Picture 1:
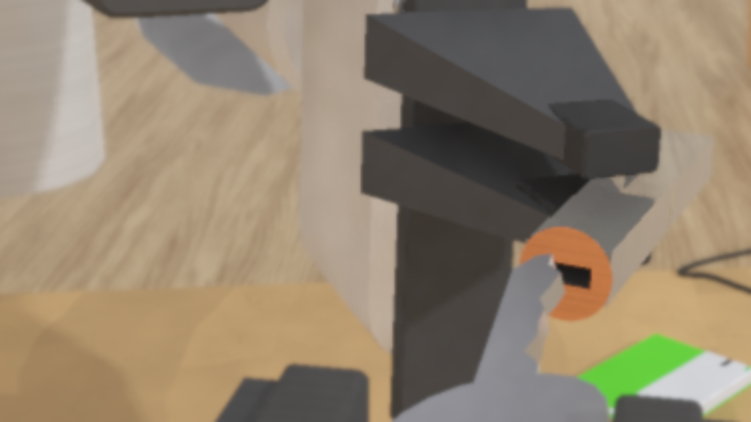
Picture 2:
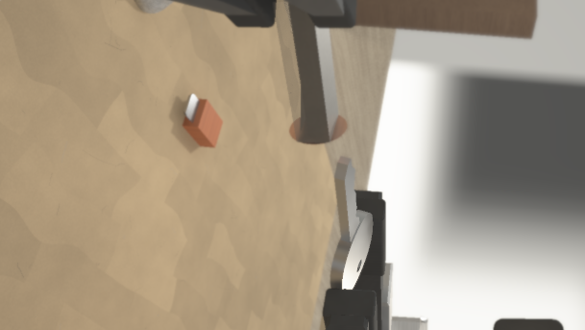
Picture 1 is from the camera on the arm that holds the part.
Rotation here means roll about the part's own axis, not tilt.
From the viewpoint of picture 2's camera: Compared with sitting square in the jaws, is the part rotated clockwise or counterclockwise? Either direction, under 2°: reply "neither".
clockwise
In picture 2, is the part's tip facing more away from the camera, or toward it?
toward
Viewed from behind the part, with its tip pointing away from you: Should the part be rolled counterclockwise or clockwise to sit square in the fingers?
clockwise
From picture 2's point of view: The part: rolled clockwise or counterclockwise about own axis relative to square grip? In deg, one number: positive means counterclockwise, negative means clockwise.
-15.0
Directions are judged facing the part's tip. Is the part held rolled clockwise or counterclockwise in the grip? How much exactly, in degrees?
15.0° clockwise
